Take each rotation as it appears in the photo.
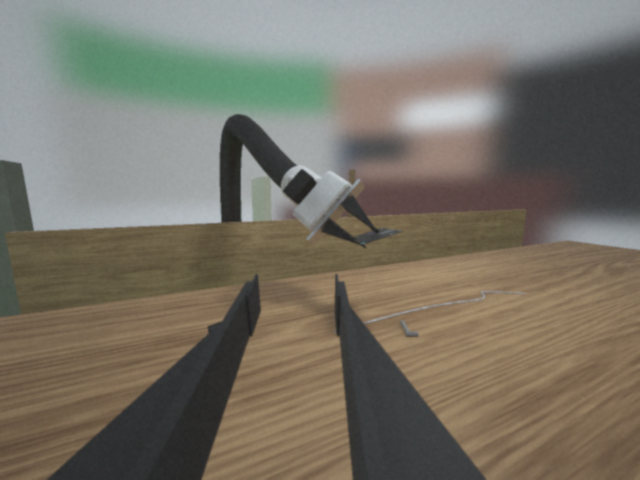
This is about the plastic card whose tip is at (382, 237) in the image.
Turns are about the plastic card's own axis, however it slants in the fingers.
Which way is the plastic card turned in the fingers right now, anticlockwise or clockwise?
Clockwise

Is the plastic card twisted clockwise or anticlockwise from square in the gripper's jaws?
Clockwise

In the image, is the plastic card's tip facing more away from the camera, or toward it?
Toward
